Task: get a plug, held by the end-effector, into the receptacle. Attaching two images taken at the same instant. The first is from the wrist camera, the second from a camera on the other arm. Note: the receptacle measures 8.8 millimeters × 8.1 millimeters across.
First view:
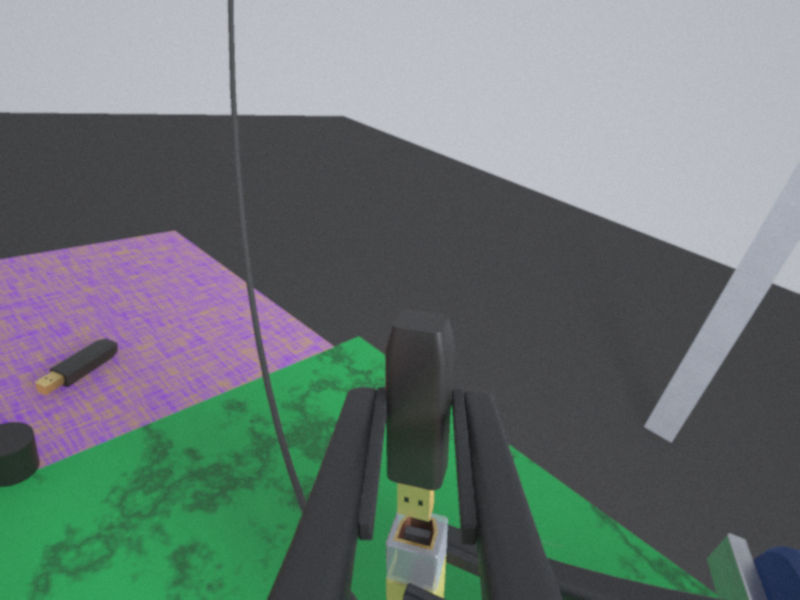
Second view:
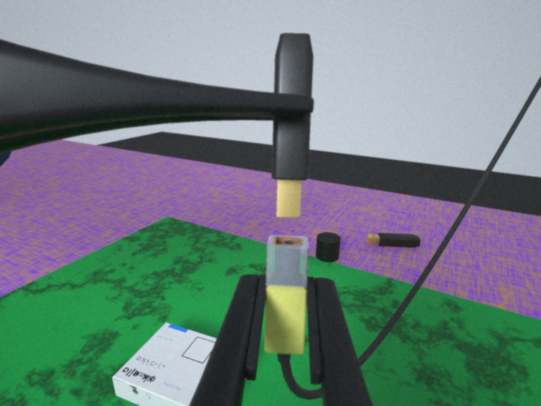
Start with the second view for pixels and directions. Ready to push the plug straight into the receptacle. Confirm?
Yes. It's lined up and straight, so slide it straight in.
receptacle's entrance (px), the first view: (417, 529)
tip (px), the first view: (417, 506)
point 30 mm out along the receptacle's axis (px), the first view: (419, 439)
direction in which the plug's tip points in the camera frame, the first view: [0.00, 0.90, 0.43]
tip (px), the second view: (288, 215)
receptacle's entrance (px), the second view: (288, 240)
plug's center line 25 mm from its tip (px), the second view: (291, 136)
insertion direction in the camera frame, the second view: [-0.03, 0.99, 0.17]
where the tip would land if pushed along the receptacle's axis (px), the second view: (287, 240)
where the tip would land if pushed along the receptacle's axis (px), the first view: (416, 530)

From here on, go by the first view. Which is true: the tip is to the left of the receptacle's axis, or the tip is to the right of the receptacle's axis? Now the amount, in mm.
0.3 mm left
